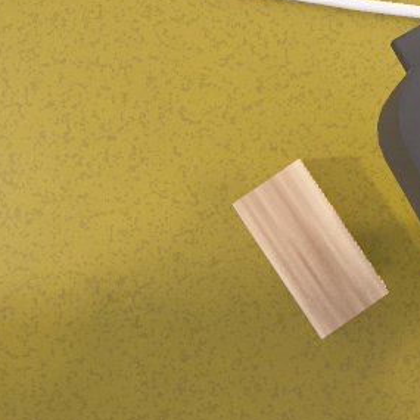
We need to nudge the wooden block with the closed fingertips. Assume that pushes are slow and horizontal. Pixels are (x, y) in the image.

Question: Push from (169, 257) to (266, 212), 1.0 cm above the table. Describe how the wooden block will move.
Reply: It slides, and turns clockwise by about 15° (seen from above).

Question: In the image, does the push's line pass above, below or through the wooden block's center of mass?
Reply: Above it

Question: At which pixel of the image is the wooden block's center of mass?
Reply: (310, 244)

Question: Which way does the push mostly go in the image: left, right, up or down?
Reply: right
